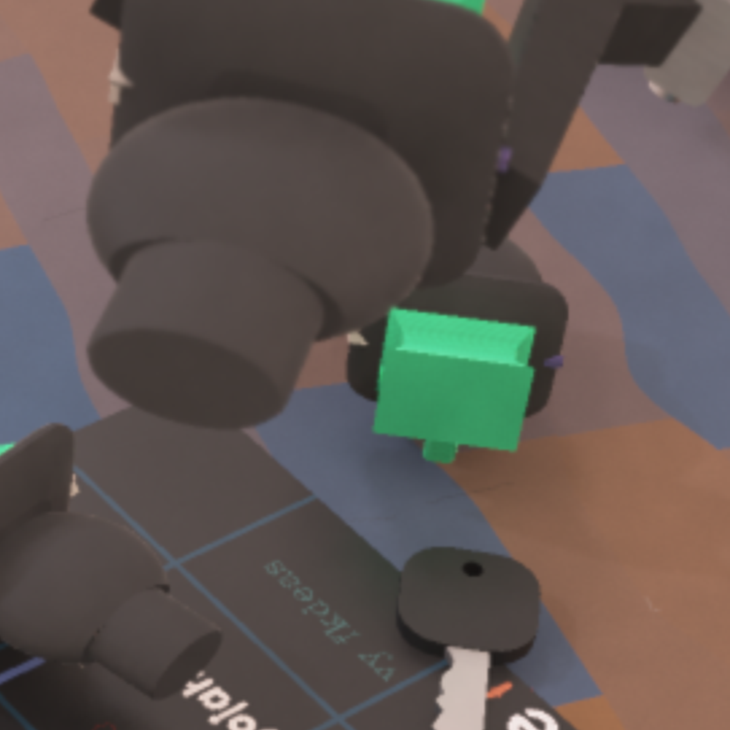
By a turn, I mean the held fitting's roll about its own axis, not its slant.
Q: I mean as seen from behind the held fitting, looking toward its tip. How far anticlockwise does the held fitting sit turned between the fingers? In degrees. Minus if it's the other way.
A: -20
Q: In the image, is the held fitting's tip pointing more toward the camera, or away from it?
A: toward
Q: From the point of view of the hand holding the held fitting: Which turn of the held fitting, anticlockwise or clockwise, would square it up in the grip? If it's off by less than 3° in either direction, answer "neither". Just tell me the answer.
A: anticlockwise
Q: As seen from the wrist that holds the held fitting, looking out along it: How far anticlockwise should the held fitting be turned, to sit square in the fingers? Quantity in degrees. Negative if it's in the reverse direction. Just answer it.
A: 20
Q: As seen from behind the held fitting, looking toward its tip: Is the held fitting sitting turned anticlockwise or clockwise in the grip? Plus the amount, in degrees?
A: 20° clockwise
